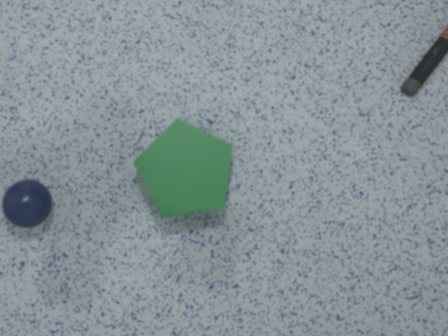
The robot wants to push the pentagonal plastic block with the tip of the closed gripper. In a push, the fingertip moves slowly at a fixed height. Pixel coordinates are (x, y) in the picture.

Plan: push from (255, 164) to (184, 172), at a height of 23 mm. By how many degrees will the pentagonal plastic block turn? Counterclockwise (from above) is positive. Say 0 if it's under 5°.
0
